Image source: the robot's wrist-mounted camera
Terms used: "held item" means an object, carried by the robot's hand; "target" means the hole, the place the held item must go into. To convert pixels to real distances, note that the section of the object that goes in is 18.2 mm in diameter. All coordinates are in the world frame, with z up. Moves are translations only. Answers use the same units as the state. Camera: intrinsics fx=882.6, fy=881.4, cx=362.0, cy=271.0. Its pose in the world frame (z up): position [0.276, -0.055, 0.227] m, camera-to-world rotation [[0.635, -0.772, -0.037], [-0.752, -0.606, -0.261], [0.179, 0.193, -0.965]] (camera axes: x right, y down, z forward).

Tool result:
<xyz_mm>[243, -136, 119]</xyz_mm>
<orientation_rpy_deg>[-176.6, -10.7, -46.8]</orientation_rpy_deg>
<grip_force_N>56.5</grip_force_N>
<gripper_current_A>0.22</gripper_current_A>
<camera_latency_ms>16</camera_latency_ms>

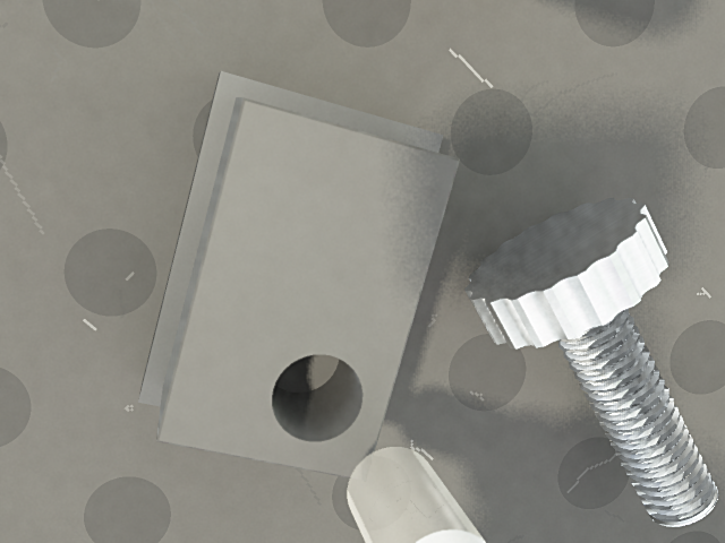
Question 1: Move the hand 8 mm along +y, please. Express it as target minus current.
[0, 8, 0]
